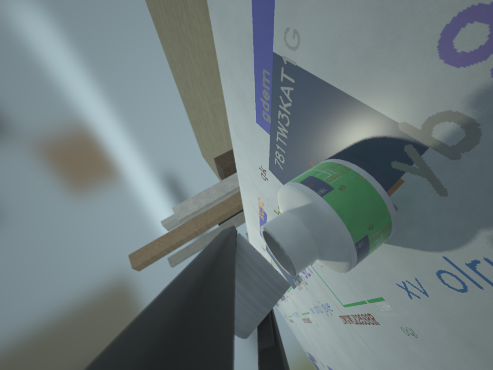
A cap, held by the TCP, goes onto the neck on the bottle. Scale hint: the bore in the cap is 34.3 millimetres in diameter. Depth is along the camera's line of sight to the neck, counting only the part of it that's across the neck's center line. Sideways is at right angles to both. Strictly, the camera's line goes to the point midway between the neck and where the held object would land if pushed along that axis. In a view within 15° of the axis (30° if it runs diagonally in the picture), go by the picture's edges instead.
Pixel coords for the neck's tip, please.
(276, 251)

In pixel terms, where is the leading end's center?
(264, 257)

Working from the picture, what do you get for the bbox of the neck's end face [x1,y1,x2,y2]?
[260, 227, 294, 276]

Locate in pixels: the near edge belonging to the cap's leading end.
(264, 258)

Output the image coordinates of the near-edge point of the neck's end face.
(281, 247)

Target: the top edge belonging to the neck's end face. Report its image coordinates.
(260, 228)

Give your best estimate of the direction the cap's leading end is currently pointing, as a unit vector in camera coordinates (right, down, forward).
[0.70, -0.69, 0.18]

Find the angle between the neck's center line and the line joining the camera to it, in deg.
78

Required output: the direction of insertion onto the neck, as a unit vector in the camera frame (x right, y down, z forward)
[0.84, -0.48, 0.26]

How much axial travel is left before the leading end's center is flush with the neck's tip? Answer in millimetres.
8.5 mm

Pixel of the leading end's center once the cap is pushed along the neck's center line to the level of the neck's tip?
(276, 248)

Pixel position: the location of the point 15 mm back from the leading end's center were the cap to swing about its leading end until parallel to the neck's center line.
(240, 274)

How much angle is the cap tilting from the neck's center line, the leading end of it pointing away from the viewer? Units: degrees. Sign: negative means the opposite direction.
-9

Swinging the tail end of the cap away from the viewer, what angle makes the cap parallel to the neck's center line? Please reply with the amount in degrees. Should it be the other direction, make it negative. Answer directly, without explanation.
-9

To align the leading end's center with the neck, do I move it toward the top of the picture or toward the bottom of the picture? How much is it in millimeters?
0.8 mm down

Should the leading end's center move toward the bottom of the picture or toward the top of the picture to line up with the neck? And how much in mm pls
0.8 mm down

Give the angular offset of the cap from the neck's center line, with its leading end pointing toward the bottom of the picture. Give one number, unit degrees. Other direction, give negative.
-13

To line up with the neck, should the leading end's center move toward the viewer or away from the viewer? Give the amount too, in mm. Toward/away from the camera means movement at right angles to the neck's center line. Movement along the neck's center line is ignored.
Can't tell exactly from this view: somewhere between 3.0 mm toward and 9.0 mm away. I'd look again from closer, or from another side.

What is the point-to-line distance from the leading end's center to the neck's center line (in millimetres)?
5.1
